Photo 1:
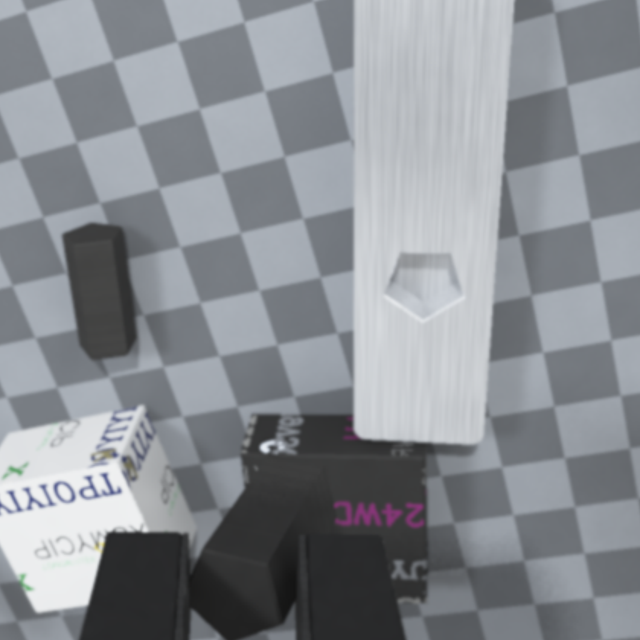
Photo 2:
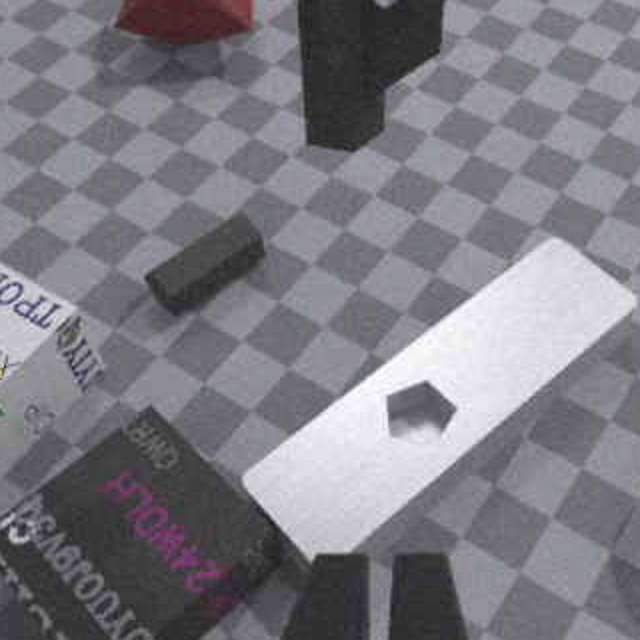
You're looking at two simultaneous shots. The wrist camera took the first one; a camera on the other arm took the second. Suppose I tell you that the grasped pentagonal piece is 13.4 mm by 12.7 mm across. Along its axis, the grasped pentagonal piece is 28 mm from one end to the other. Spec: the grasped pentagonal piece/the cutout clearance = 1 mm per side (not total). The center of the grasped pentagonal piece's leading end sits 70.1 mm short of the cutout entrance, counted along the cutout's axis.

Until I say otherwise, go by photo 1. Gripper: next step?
Tilt the grasped pentagonal piece's tail end 9° right and 9° away from the camera, pivoting on its tip. Roll it 4° counterclockwise, as seen from its tail end. Shift the grasped pentagonal piece 0.0175 m right and 0.0022 m toward the camera. Then push it straight in.

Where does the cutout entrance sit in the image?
(424, 284)

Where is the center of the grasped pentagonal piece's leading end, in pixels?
(294, 493)

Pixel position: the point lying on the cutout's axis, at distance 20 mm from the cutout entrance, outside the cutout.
(422, 331)

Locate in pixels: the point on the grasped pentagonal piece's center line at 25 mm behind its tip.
(239, 583)

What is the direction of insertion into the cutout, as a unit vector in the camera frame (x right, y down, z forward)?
[0.18, -0.48, 0.86]

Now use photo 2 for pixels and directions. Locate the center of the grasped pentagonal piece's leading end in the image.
(342, 132)

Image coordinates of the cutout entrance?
(419, 412)

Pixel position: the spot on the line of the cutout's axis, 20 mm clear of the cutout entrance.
(418, 361)

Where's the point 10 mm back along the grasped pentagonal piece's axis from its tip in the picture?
(340, 77)

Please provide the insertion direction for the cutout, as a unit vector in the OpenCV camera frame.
[0.00, 0.60, 0.80]

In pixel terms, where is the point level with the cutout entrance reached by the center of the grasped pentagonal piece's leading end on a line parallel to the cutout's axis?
(363, 363)

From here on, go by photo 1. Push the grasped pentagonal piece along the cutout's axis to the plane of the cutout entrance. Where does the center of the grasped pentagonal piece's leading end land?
(336, 285)
